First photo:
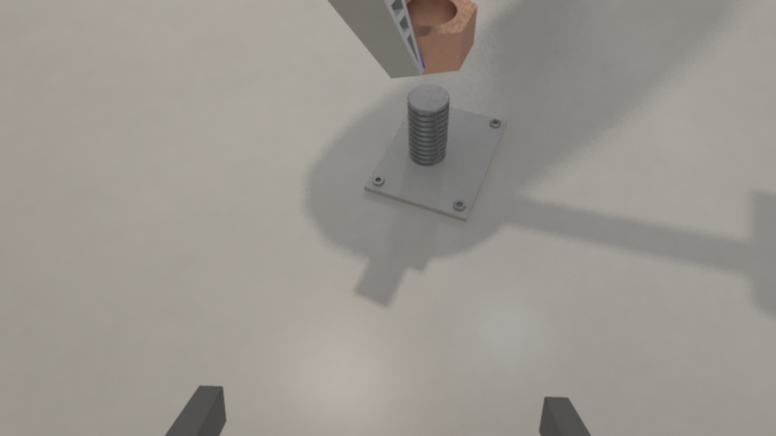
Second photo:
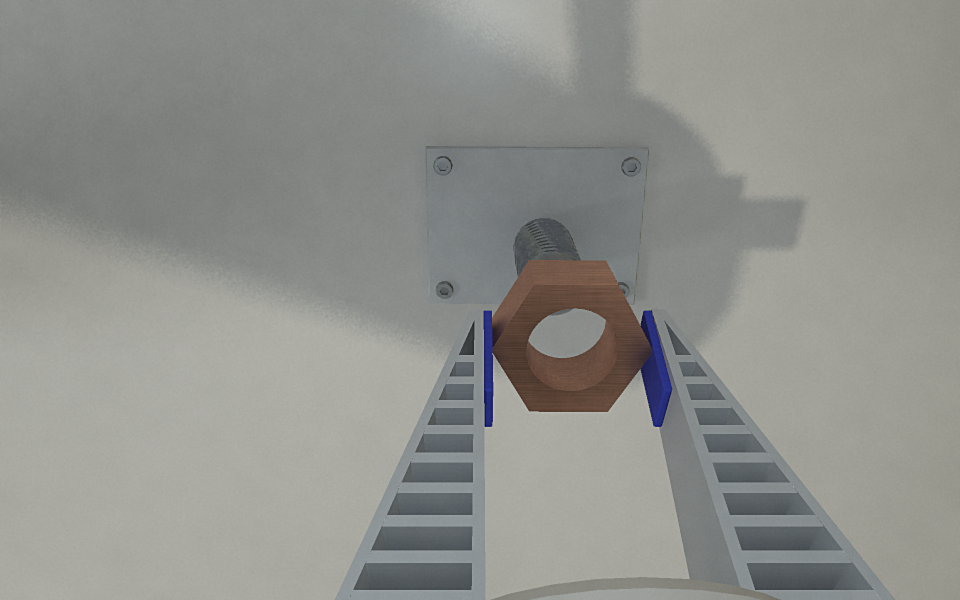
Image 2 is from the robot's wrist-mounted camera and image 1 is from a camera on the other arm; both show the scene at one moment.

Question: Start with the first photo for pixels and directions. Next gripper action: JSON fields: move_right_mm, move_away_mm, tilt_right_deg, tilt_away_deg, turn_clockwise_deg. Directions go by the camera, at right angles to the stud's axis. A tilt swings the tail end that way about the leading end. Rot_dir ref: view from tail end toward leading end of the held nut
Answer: {"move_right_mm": 0.1, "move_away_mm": 0.2, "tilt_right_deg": 0, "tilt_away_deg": 0, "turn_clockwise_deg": 0}
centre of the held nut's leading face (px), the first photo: (429, 49)
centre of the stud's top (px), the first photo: (428, 96)
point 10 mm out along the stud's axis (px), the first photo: (428, 78)
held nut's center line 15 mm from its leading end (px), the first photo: (429, 15)
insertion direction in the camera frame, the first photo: [0.06, 0.58, 0.81]
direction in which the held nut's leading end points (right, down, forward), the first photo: [0.06, 0.58, 0.81]
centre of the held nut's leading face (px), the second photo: (564, 320)
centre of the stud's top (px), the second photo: (553, 285)
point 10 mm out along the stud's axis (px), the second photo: (557, 298)
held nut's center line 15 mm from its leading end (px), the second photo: (571, 346)
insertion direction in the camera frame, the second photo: [0.00, -0.38, 0.93]
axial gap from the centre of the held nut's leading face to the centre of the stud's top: 24.7 mm
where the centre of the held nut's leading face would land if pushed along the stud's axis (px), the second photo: (554, 285)
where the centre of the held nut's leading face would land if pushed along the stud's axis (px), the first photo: (428, 97)
